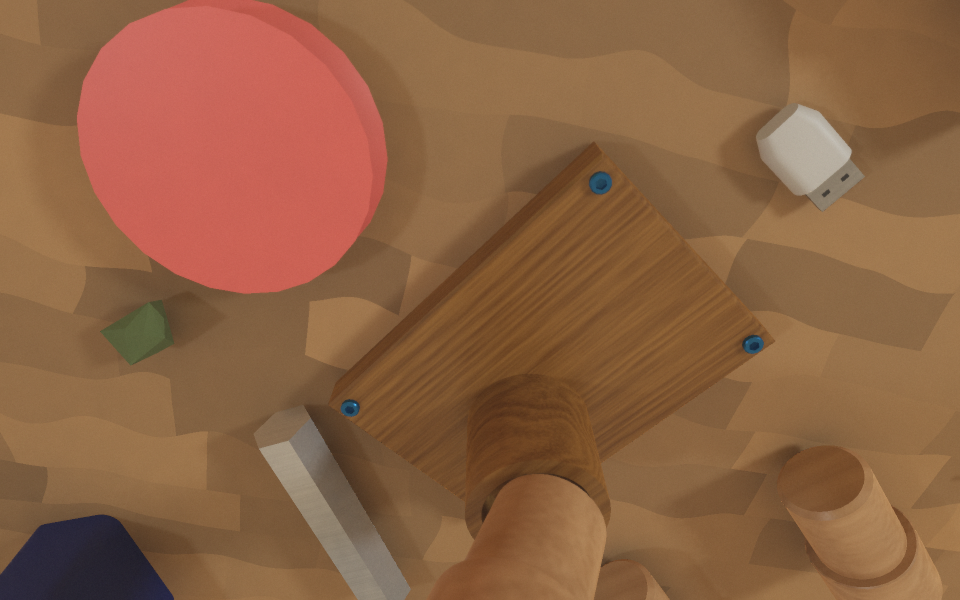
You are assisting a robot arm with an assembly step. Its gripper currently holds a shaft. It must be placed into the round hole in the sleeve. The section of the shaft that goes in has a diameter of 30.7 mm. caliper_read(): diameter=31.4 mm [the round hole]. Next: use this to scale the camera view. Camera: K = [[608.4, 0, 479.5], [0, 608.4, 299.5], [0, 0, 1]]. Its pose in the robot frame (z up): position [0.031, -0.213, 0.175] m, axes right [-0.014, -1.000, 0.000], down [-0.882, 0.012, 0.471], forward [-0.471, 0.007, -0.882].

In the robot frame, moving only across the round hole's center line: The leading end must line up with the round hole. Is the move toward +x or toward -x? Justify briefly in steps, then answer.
Move to the right ≈ -3.1 mm, along [0.12, -0.99, 0.00]
Move away from the viewer ≈ 3.2 mm, along [-0.99, -0.12, 0.00]
x: -3.1 × 0.12 + 3.2 × -0.99 = -3.5 mm
So: -x
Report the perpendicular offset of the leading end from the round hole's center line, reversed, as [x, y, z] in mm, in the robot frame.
[-3.6, 2.7, 0.0]
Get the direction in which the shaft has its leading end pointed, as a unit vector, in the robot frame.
[-0.17, -0.32, -0.93]
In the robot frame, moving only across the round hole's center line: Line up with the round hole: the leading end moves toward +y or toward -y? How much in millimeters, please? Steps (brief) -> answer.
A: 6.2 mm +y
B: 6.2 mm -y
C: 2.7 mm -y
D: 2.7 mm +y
Move to the right ≈ -3.1 mm, along [0.12, -0.99, 0.00]
Move away from the viewer ≈ 3.2 mm, along [-0.99, -0.12, 0.00]
y: -3.1 × -0.99 + 3.2 × -0.12 = 2.7 mm
So: D
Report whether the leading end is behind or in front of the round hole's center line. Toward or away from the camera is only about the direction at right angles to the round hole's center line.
In front
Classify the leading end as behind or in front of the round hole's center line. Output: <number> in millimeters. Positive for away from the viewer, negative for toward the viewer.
-3.2
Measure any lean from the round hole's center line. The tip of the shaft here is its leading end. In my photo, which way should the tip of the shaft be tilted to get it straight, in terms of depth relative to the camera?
Toward the camera
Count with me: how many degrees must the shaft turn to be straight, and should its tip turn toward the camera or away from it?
12 degrees, toward the camera.
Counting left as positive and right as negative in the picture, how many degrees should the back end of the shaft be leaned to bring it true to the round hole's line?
-17°
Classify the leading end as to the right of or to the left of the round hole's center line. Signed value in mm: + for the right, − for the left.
+3.1
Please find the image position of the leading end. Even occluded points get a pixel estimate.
(549, 520)
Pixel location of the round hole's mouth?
(537, 515)
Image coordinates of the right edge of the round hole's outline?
(594, 509)
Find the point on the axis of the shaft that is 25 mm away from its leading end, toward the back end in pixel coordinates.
(525, 587)
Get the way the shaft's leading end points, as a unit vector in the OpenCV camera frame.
[0.32, -0.30, 0.90]
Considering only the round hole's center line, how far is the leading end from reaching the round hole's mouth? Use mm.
5.0 mm
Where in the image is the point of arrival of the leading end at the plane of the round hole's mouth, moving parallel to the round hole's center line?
(547, 505)
